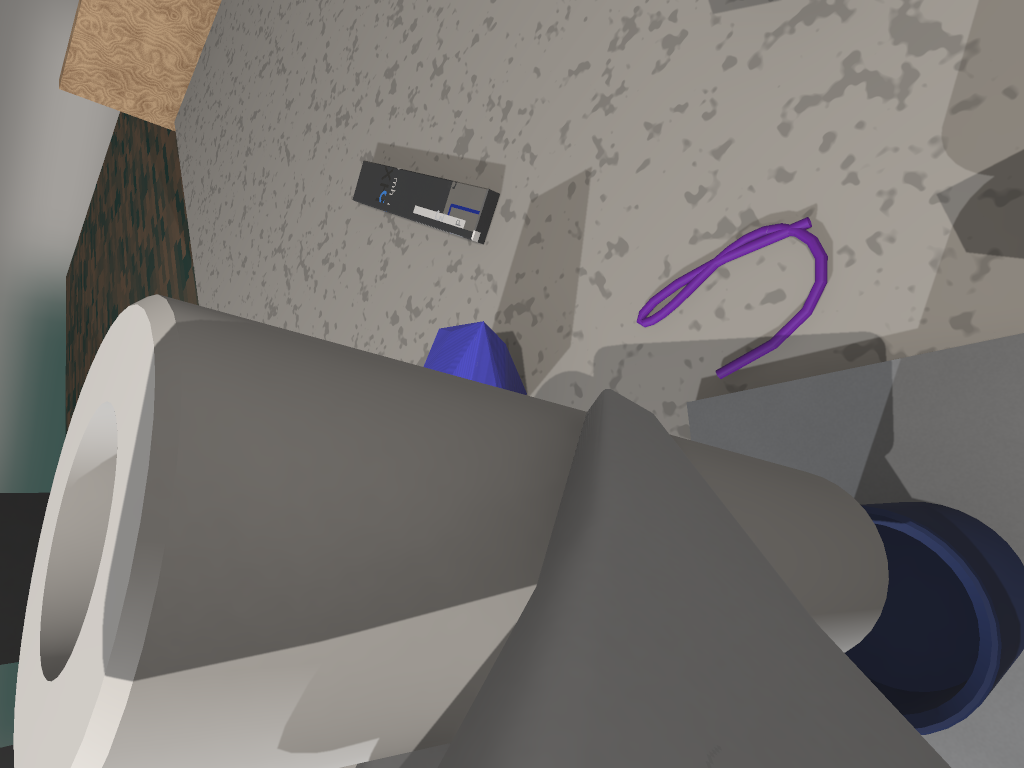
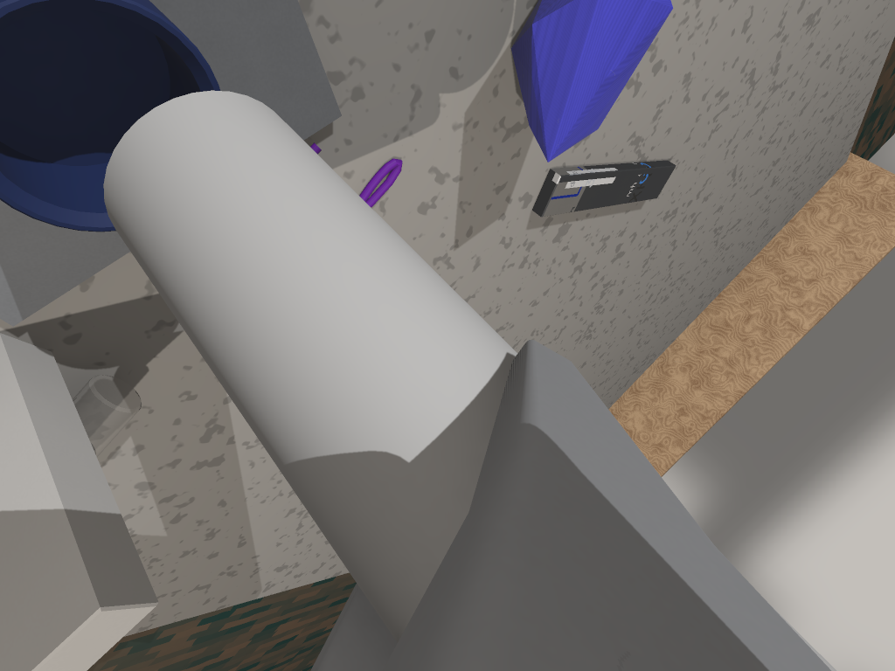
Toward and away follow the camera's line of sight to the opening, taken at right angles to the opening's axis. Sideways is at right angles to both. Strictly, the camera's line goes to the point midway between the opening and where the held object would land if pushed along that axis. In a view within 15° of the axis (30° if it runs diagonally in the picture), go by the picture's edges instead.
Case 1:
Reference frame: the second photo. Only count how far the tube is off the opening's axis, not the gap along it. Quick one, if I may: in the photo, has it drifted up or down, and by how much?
Down, 10 mm
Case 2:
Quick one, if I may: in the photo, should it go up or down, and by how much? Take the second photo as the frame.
Up, 10 mm
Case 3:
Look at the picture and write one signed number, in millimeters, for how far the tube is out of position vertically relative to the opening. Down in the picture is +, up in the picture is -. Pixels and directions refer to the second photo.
+10 mm
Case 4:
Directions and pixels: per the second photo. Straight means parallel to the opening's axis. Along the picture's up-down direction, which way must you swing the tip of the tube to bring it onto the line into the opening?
Downward
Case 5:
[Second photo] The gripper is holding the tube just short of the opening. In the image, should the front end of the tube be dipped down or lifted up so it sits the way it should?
down
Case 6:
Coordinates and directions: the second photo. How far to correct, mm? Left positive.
11 mm
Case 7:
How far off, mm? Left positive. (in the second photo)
-11 mm
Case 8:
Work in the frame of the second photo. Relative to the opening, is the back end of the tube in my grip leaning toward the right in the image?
Yes
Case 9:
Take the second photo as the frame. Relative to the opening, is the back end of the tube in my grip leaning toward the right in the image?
Yes
